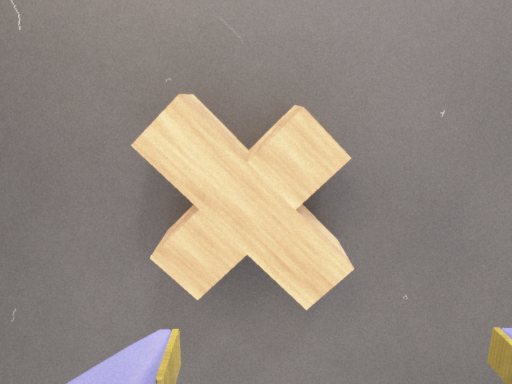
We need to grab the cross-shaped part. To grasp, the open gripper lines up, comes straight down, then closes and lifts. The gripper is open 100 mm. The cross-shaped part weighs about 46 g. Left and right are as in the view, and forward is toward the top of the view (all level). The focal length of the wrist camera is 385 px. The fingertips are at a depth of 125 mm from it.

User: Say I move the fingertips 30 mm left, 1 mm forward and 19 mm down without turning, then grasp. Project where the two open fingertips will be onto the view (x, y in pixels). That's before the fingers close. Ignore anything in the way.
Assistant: (109, 311) and (378, 310)

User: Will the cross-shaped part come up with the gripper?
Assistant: No
